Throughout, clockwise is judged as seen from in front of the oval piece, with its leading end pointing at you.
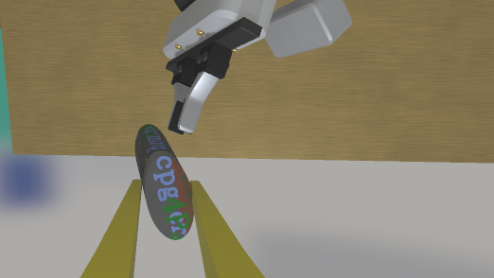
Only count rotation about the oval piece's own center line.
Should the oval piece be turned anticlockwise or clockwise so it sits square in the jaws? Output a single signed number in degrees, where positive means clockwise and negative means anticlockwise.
-13
